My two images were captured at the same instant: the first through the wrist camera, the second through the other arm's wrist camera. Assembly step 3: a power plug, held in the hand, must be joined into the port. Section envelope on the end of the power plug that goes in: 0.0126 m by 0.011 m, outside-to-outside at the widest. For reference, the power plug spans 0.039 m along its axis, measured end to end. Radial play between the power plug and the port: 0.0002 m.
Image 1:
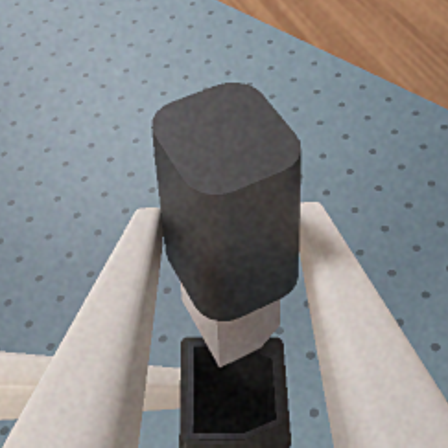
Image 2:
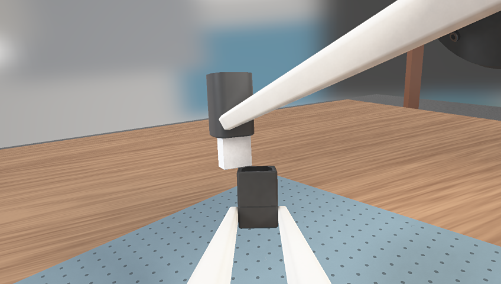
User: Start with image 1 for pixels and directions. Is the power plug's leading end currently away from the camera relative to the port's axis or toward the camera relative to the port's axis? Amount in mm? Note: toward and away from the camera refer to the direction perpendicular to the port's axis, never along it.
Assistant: Away, 10.1 mm

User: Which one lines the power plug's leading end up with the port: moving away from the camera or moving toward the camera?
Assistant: Toward

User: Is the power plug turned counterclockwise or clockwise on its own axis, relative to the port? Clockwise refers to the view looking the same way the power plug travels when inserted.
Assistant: Counterclockwise

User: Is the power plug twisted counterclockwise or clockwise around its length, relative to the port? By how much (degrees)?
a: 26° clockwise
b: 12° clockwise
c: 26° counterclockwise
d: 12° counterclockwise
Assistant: c

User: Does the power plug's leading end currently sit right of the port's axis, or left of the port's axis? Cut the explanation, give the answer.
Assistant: Left

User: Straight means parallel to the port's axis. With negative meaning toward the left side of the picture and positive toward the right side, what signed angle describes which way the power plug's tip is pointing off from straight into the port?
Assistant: +4°

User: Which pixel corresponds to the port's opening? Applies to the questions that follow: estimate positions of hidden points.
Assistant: (233, 388)

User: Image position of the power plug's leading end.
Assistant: (233, 318)

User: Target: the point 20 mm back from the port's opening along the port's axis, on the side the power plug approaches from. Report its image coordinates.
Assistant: (239, 305)

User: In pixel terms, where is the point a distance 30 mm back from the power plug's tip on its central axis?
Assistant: (227, 182)

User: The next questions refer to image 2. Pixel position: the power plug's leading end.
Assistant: (233, 165)

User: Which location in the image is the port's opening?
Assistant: (256, 168)

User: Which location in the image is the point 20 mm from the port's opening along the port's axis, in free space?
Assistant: (255, 122)

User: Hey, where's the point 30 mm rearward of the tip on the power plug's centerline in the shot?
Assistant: (230, 95)

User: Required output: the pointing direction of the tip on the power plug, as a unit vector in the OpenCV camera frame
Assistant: [0.04, 0.99, 0.16]

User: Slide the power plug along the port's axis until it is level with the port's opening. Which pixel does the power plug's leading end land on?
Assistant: (233, 169)

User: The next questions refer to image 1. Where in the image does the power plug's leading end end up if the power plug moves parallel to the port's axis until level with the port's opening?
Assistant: (233, 324)

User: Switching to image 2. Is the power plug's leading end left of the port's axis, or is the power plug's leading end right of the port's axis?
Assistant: Left

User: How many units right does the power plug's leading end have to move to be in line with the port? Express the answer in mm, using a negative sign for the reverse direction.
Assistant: 10.1
